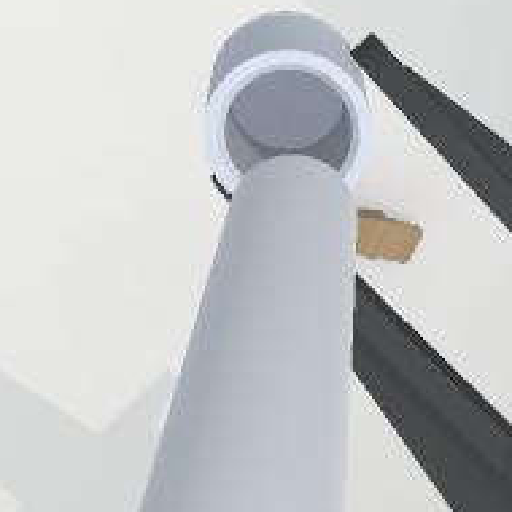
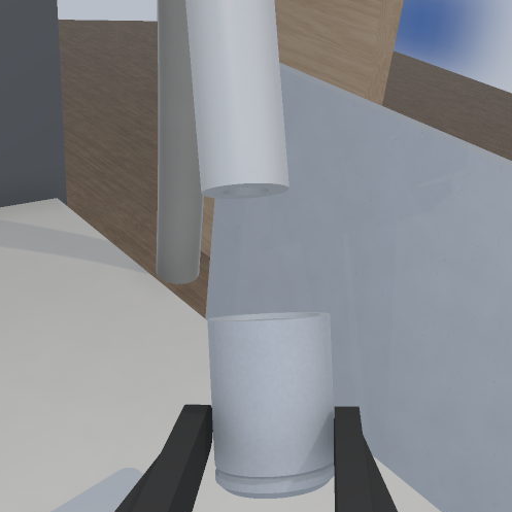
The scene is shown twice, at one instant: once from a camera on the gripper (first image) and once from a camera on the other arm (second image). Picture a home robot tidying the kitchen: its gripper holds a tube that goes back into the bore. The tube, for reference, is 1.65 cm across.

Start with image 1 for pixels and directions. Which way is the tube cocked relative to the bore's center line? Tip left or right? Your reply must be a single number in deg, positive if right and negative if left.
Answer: +3
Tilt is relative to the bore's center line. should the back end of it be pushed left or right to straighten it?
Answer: right
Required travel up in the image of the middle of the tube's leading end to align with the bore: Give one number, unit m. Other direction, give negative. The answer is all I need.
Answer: +0.0050
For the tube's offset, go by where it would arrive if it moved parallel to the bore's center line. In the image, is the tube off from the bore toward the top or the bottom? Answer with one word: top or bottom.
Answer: bottom
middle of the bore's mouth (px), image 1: (288, 134)
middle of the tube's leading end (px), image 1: (293, 216)
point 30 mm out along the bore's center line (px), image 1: (290, 191)
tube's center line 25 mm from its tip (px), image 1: (283, 276)
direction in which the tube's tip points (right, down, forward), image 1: [-0.02, -0.33, 0.95]
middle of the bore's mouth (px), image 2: (269, 316)
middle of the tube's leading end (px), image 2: (245, 191)
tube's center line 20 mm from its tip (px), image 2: (237, 85)
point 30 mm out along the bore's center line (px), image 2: (262, 162)
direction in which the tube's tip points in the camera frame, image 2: [0.08, 1.00, 0.02]
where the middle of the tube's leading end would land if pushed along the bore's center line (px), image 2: (251, 318)
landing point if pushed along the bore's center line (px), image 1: (291, 168)
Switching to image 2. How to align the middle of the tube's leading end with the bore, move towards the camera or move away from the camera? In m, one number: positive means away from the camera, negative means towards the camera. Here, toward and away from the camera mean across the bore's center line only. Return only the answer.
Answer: +0.0037
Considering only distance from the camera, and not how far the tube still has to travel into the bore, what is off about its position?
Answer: It is too close to the camera
